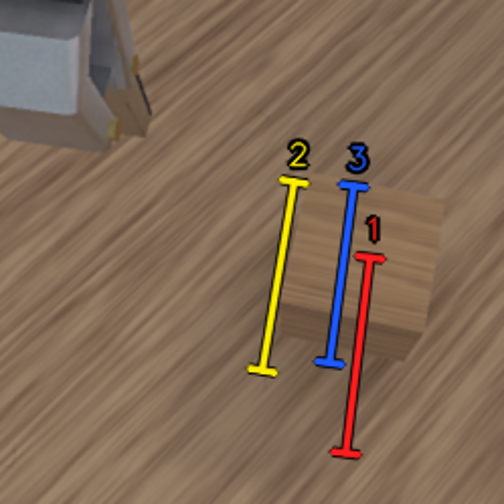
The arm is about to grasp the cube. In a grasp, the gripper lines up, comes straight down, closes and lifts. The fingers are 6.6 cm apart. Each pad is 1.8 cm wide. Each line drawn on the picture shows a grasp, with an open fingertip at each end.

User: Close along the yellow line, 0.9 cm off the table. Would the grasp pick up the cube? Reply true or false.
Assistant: true
